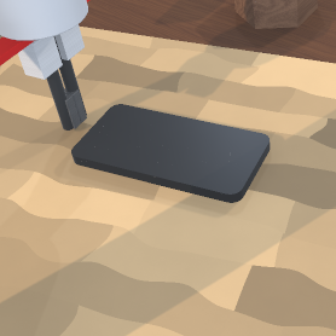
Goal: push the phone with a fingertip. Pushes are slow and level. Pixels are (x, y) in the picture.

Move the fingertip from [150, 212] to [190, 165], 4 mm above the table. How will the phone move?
It slides, and turns counterclockwise by about 20° (seen from above).
